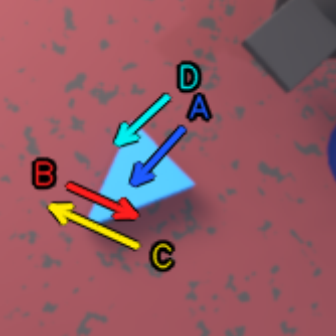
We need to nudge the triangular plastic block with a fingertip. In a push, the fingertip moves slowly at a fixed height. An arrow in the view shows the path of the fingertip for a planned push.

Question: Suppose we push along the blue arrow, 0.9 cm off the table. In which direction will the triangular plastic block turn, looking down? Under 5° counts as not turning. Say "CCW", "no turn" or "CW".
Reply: no turn
